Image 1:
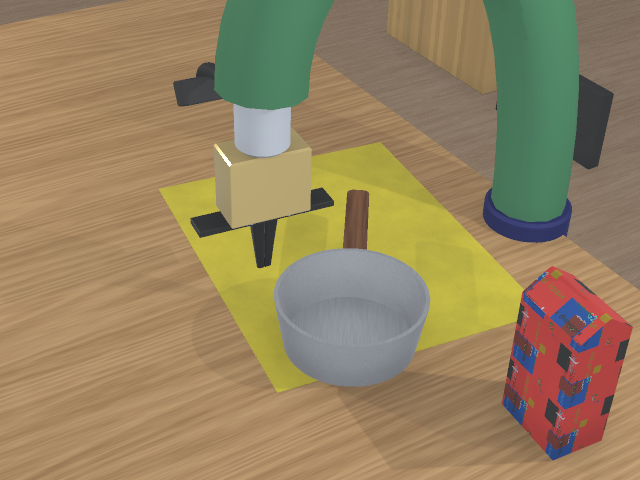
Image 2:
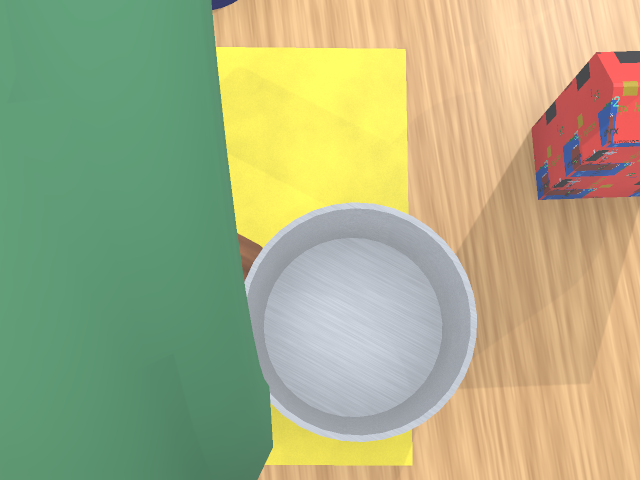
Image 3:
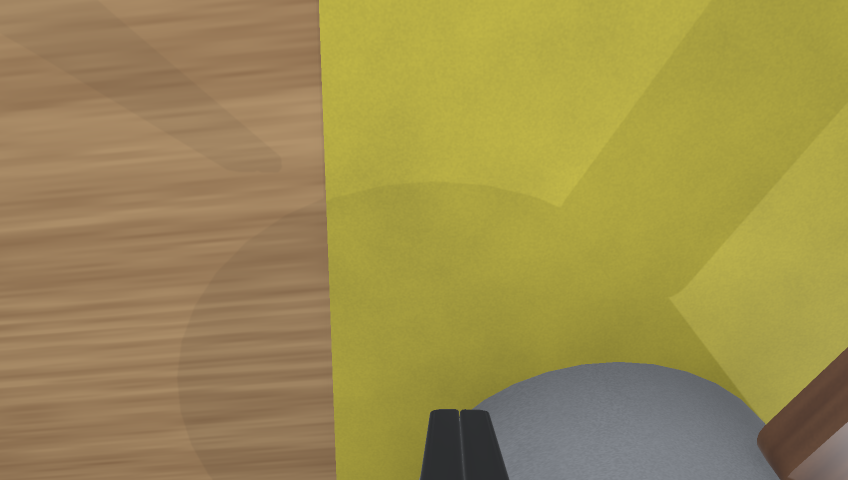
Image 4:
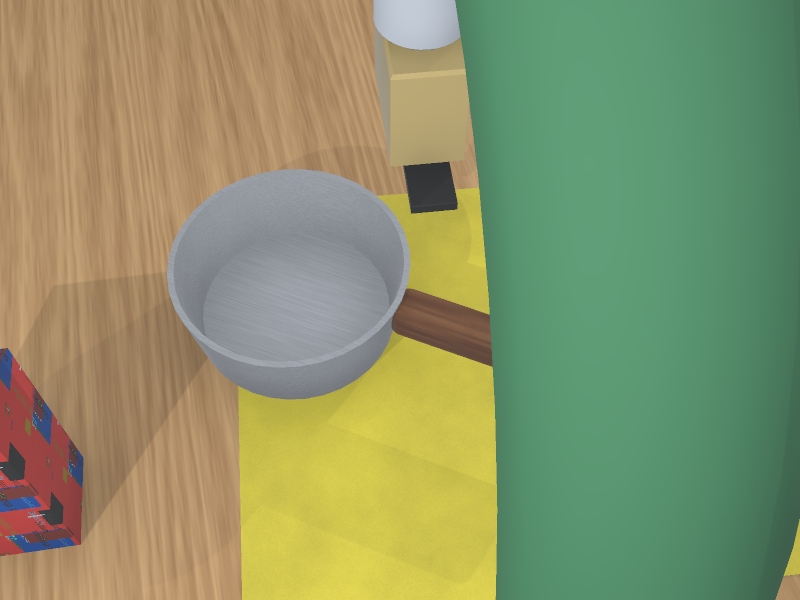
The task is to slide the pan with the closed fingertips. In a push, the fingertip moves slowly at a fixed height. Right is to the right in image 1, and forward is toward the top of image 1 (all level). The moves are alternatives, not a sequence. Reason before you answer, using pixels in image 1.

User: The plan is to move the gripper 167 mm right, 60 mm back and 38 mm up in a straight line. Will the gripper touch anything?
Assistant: Path of the gripper's tip: (263, 266) to (461, 278)
Height above the table: 43 mm to 81 mm
After 22 mm, a finger hits the pan at (293, 263).
Answer: Yes.

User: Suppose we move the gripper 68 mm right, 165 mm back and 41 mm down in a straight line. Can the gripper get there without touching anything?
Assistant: Path of the gripper's tip: (263, 266) to (340, 436)
Height above the table: 43 mm to 2 mm
After 27 mm, a finger hits the pan at (282, 275).
Answer: No

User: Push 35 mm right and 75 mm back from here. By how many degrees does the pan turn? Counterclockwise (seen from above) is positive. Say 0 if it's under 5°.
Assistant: Center of mass: (350, 318)
Path: (263, 266) to (302, 321)
Looking along the push, its line passes 53 mm right of the center of mass.
Pushing on the right turns it counterclockwise.
Answer: 33
